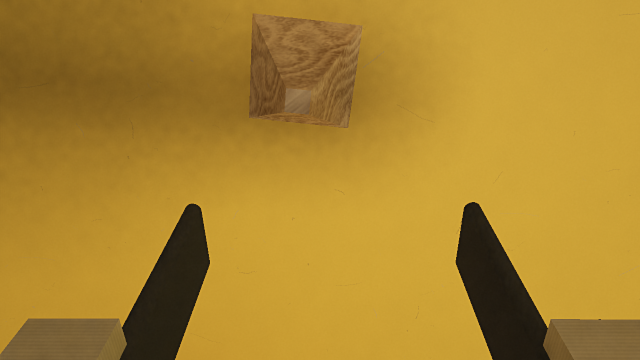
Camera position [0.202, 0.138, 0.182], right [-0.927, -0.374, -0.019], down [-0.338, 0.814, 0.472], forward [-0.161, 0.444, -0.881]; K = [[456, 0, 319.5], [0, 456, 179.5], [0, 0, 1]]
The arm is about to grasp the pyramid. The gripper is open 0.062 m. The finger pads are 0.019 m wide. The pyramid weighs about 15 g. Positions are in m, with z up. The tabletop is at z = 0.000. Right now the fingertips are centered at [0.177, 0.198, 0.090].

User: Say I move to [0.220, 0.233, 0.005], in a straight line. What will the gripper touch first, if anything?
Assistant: Nothing
